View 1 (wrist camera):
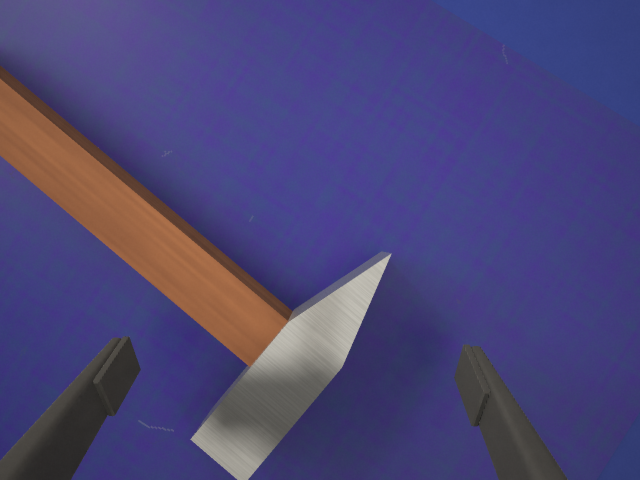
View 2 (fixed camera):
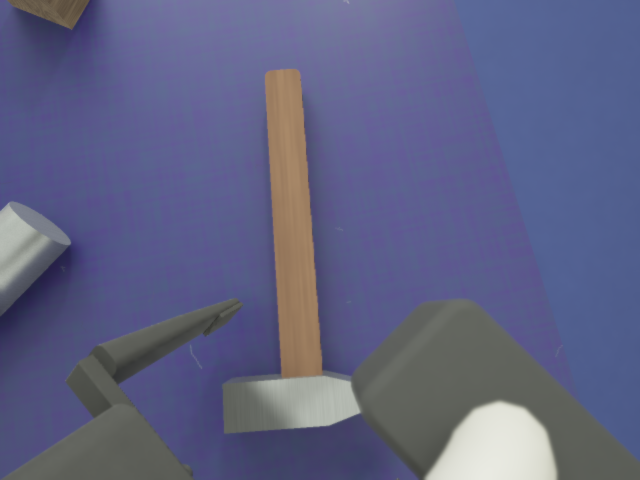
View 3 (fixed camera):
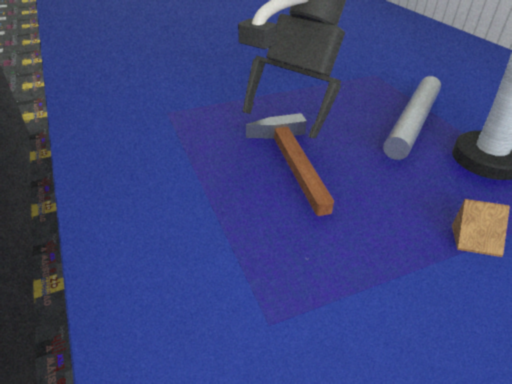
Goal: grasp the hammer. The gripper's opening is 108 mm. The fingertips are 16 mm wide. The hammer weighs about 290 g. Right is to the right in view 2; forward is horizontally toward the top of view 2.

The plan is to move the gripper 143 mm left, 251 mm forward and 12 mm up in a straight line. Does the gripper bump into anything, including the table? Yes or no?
Yes
